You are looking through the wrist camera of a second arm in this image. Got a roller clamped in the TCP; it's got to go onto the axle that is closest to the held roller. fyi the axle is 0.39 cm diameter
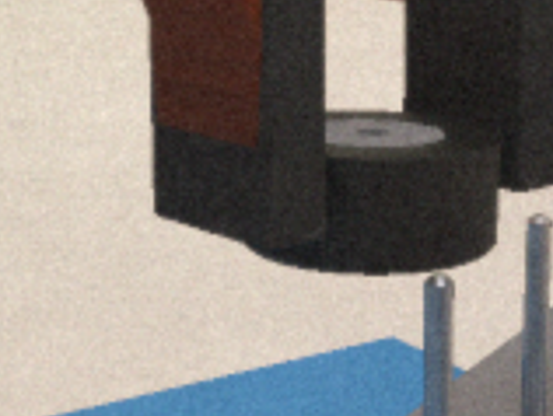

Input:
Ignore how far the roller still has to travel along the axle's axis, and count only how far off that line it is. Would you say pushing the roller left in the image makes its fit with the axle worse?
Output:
Yes
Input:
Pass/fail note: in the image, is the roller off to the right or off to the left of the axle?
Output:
Off to the left
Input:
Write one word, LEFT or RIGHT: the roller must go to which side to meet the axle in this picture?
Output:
RIGHT
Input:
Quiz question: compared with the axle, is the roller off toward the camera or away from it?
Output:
Toward it
